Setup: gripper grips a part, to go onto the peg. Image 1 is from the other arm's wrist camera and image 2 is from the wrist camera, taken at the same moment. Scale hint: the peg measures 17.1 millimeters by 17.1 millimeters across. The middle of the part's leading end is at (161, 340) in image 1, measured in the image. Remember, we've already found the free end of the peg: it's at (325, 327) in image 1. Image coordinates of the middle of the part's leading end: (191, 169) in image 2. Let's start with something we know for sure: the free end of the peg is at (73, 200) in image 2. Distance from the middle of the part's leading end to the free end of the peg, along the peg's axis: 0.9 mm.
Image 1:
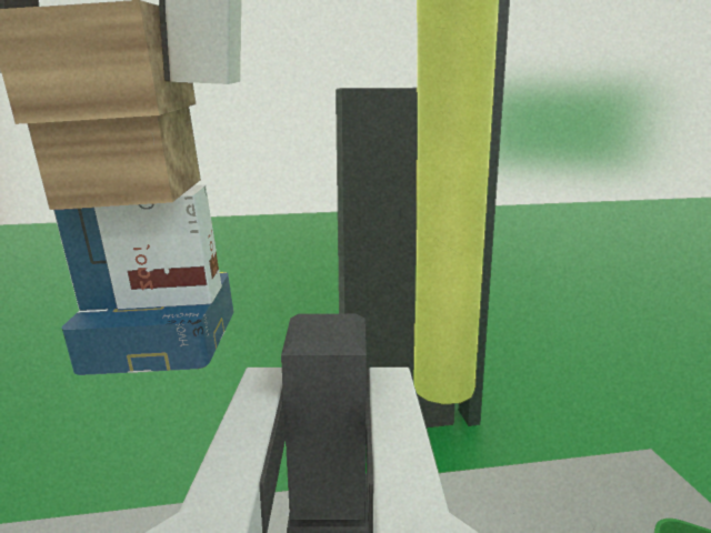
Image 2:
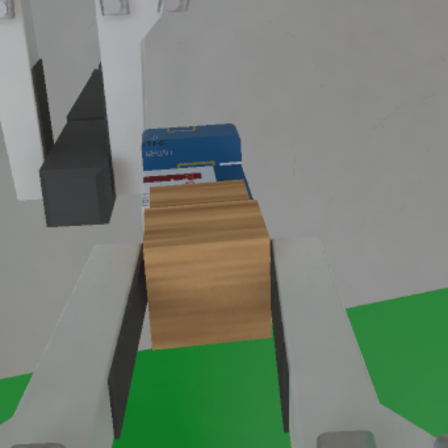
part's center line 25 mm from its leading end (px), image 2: (197, 210)

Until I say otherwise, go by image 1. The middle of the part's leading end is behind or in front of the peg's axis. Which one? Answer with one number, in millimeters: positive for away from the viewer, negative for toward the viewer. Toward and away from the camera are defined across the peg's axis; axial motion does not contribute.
-0.5

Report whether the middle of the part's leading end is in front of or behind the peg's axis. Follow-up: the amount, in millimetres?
in front, 0.5 mm
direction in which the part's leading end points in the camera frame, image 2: [-0.13, -0.33, 0.94]

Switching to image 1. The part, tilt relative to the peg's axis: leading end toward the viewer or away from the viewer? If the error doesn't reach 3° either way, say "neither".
neither
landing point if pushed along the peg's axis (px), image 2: (191, 168)

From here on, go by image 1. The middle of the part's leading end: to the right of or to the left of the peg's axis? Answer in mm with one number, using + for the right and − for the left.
-33.3

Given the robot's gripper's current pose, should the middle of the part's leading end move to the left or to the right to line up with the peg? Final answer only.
right
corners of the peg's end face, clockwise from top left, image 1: (297, 313), (356, 313), (356, 341), (291, 341)
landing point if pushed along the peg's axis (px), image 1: (161, 344)
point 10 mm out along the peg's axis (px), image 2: (66, 217)
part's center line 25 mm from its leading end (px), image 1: (136, 219)

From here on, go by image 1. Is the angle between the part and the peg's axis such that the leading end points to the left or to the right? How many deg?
right, 3°

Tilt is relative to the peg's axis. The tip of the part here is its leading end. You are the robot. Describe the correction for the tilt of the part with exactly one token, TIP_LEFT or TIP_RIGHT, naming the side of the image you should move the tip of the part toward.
TIP_LEFT
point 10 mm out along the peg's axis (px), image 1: (324, 283)

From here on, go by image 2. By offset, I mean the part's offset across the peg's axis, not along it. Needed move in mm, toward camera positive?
-16.4 mm

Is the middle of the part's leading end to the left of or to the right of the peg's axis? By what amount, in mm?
right, 29.0 mm

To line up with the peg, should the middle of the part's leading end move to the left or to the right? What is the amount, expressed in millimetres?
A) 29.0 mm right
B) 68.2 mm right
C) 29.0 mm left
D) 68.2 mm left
C
